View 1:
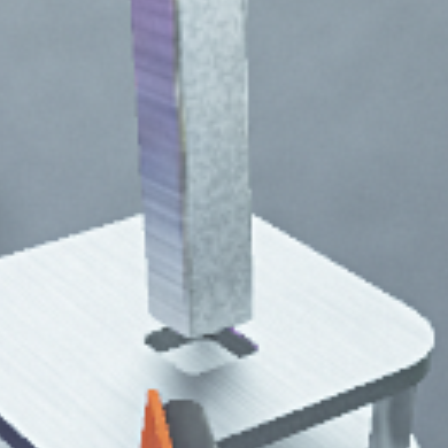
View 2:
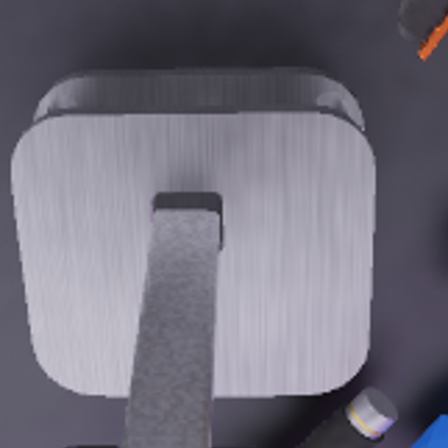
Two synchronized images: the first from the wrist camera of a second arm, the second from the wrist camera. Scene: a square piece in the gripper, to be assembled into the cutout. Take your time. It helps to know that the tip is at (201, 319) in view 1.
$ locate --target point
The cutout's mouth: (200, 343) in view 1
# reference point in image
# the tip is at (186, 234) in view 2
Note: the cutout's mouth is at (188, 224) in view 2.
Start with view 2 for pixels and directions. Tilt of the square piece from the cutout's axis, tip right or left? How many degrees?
Left, 1°
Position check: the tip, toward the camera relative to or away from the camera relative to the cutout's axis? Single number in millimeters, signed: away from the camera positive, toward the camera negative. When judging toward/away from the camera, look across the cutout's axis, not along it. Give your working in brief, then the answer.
View 2: tip at (186, 234), cutout at (188, 224)
View 1: tip at (201, 319), cutout at (200, 343)
Let g be the gap along the axis, d the offset away from view 2's camera, and s the offset to the right in view 2
s ≈ -0.1 mm
In view 2 it looks 1.5 mm out along the axis: 0.47 g + 0.88 d = 1.5
In view 1 it looks 2.7 mm out along the axis: 0.86 g + 0.45 d - 0.25 s = 2.7
Solving: g = 3.1 mm, d = 0.1 mm
Answer: 0.1
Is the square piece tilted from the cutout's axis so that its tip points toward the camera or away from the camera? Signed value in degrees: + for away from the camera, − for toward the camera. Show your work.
Tip at (186, 234)
30 mm back along its center line: (174, 374)
If it were straight, that would be at (172, 351)
The difference has a component of 22.9 px away from the camera
At about 6.66 px/mm, that's 22.9 / 6.66 = 3.4 mm
Its back end leans asin(3.4 / 30) = 7° that way, so its tip points toward the camera
Answer: -7
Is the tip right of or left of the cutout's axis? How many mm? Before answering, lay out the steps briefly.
Tip at (186, 234), cutout at (188, 224)
Gap along the axis ≈ 3.1 mm
Pushed straight in, it lands at (187, 225)
Its miss has a component of 0.7 px left
Scale that way ≈ 6.75 px/mm
Offset = 0.7 / 6.75 = 0.1 mm
Answer: Left, 0.1 mm
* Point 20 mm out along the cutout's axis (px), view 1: (205, 188)
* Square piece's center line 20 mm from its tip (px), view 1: (194, 155)
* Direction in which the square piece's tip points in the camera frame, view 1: [0.09, 0.87, 0.48]
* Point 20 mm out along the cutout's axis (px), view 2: (180, 294)
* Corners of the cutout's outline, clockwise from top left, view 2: (152, 193), (222, 193), (224, 254), (156, 254)
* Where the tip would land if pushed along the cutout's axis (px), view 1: (200, 342)
